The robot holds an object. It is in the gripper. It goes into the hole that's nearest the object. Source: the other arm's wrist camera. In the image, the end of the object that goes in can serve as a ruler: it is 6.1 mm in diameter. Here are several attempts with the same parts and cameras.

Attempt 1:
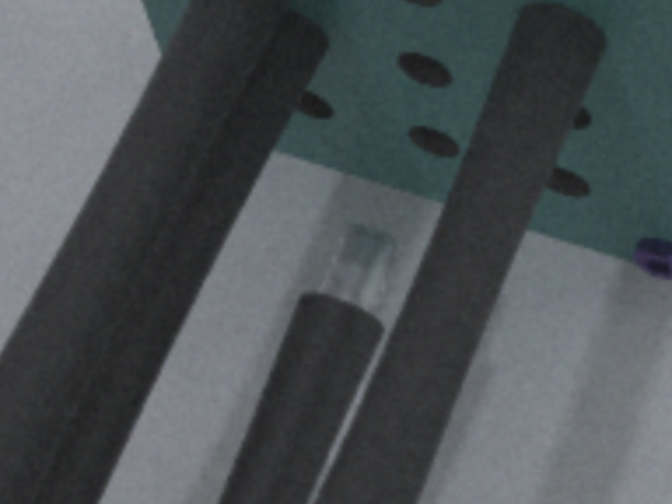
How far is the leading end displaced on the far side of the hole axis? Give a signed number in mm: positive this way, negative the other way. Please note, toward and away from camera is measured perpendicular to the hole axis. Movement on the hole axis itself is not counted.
1

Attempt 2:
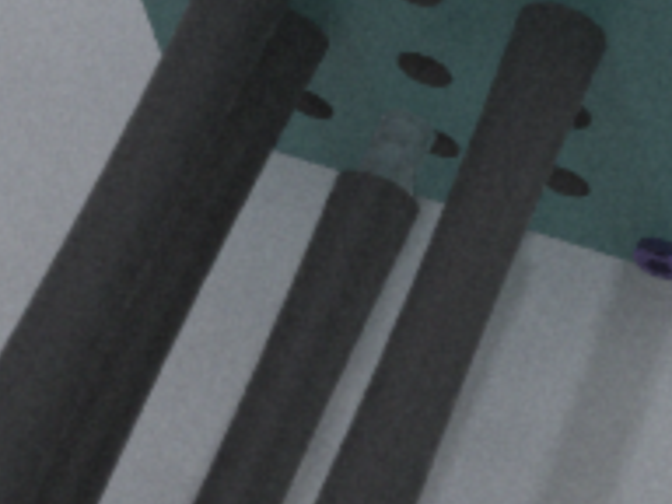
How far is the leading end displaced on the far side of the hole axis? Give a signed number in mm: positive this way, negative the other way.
-1
